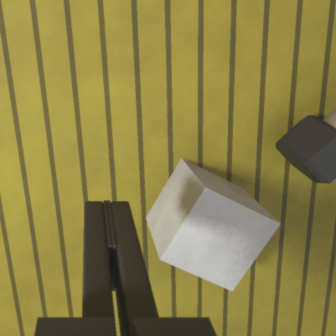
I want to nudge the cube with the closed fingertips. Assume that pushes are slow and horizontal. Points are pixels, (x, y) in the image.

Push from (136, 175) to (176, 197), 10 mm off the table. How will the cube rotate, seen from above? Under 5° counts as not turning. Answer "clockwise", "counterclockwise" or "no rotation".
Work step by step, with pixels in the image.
In the image, it goes mostly right.
The center of mass is at (205, 220). Projected to the push's height, it's at (197, 208).
The push's line passes through the center of mass.
Pushing right, through the center of mass, slides it with almost no turn.
Answer: no rotation
